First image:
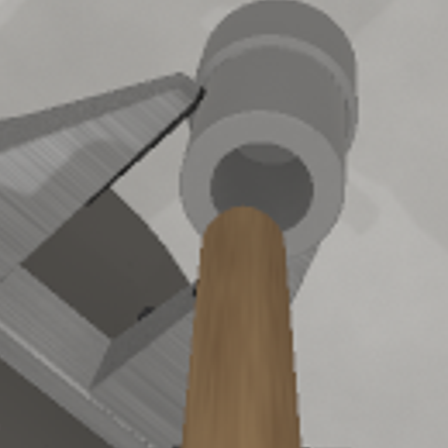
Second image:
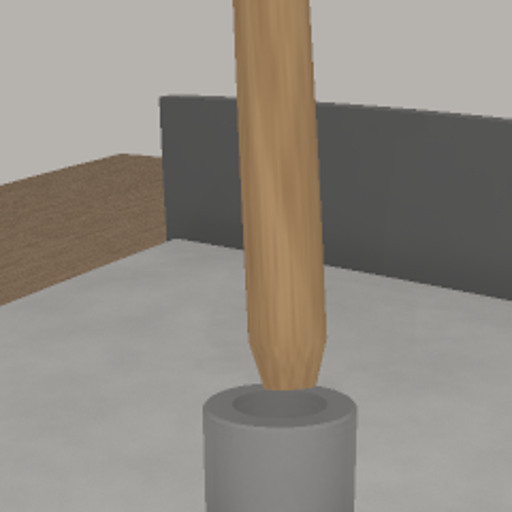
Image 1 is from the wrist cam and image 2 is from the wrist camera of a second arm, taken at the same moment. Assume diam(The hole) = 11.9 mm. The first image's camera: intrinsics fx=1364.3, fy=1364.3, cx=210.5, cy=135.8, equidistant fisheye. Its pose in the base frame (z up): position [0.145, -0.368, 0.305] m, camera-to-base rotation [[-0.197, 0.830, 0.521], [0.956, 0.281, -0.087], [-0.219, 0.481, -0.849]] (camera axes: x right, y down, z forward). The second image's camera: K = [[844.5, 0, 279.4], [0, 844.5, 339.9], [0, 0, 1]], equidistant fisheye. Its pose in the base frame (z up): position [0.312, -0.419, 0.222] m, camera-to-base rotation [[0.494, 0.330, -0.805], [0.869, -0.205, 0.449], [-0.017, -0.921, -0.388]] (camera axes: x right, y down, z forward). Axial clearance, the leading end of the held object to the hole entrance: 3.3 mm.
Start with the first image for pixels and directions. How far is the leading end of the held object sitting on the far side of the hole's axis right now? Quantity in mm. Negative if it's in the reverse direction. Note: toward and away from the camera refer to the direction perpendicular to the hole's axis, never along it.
+4.0
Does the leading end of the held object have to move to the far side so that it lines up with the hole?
no
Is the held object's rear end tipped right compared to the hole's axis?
yes
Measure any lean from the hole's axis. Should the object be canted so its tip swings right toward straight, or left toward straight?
Right
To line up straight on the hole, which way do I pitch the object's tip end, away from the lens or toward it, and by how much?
Toward the lens, 9°
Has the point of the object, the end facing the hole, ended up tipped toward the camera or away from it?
Away from it
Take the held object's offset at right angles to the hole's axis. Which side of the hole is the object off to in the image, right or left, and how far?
Left, 1.4 mm
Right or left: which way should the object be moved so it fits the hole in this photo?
right
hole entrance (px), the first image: [261, 189]
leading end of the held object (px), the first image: [243, 231]
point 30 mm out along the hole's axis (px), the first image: [242, 323]
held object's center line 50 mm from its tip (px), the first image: [241, 430]
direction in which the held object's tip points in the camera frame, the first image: [0.02, -0.25, 0.97]
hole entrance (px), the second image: [279, 403]
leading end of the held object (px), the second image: [289, 386]
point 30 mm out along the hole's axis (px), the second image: [279, 156]
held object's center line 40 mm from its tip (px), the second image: [273, 51]
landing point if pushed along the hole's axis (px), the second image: [289, 413]
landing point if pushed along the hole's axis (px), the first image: [245, 218]
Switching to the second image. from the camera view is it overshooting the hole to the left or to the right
to the right
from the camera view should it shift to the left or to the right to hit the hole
to the left
